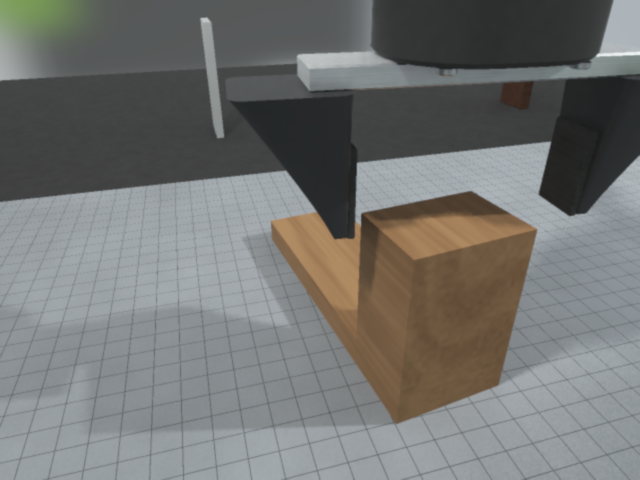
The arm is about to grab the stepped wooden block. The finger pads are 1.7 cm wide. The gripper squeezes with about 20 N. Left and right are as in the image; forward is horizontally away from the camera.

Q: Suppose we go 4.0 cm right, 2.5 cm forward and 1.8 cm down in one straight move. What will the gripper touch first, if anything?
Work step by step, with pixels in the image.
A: Path of the gripper's tip: (454, 215) to (536, 227)
Height above the table: 6.2 cm to 4.4 cm
After 0.7 cm, a finger hits the stepped wooden block at (362, 223).
Answer: The stepped wooden block
